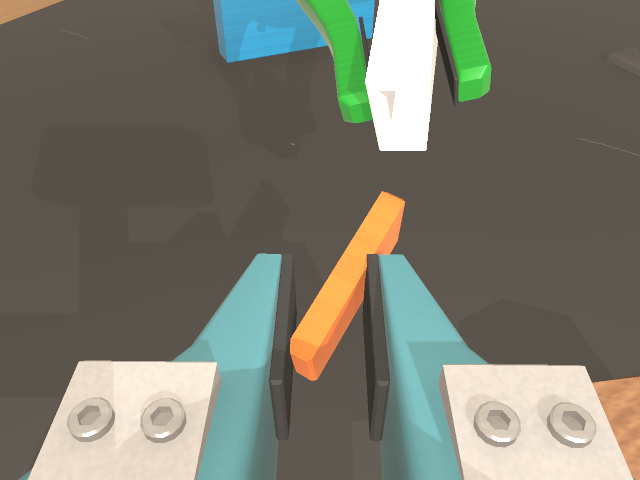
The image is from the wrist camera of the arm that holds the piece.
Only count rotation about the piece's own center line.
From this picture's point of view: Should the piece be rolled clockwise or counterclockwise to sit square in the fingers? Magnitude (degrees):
clockwise, 2.1 degrees

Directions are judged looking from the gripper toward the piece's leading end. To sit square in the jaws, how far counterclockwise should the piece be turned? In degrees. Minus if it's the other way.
-2.1
